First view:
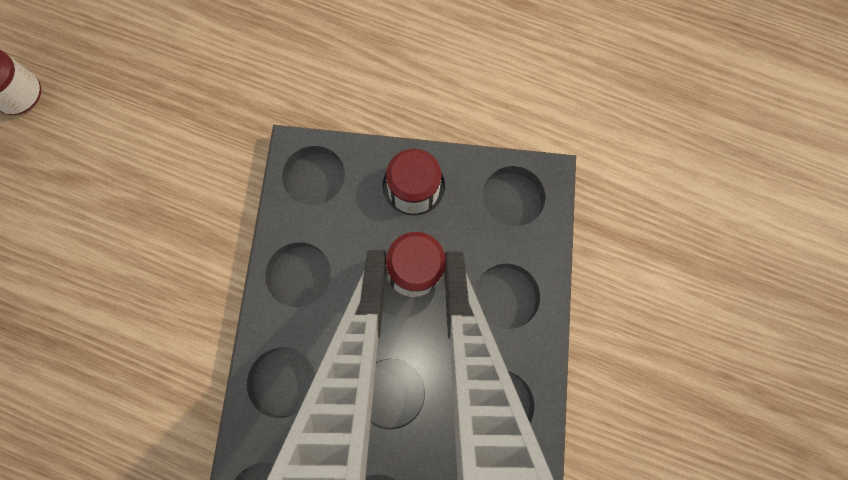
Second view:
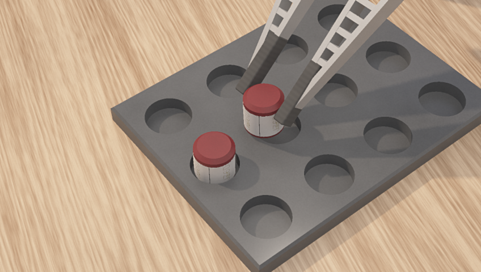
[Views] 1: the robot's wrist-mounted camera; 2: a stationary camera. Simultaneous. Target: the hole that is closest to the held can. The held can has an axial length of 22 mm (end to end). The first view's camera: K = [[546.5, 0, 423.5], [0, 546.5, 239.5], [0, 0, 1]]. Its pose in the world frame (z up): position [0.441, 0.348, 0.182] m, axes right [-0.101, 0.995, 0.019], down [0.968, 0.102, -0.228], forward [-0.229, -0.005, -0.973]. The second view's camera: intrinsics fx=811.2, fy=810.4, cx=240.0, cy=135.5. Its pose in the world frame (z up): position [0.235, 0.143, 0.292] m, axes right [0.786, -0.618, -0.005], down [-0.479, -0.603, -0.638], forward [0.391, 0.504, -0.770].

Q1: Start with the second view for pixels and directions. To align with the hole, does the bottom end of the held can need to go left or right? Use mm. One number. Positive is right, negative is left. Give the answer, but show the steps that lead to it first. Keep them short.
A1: Lower end at (264, 126), hole at (277, 125)
Gap along the axis ≈ 0.6 mm
Pushed straight in, it lands at (264, 126)
Its miss has a component of 12.6 px left
Scale that way ≈ 1.99 px/mm
Offset = 12.6 / 1.99 = 6.3 mm
Final answer: 6.3
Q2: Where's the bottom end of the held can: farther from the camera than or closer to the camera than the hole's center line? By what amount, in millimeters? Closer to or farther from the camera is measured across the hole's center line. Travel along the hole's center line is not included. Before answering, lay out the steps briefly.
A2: Lower end at (264, 126), hole at (277, 125)
Gap along the axis ≈ 0.6 mm
Pushed straight in, it lands at (264, 126)
Its miss has a component of 1.8 px closer to the camera
Scale that way ≈ 1.51 px/mm
Offset = 1.8 / 1.51 = 1.2 mm
Final answer: 1.2 mm closer
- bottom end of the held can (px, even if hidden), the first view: (413, 270)
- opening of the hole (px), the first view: (402, 284)
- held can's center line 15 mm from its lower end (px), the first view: (415, 263)
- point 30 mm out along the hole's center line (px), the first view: (400, 270)
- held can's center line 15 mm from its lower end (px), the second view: (263, 105)
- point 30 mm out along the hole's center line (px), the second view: (278, 84)
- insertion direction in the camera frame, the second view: [0.01, 0.64, 0.77]
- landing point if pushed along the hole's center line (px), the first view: (413, 271)
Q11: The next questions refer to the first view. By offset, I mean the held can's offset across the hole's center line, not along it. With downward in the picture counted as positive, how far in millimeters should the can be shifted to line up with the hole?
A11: +5.2 mm
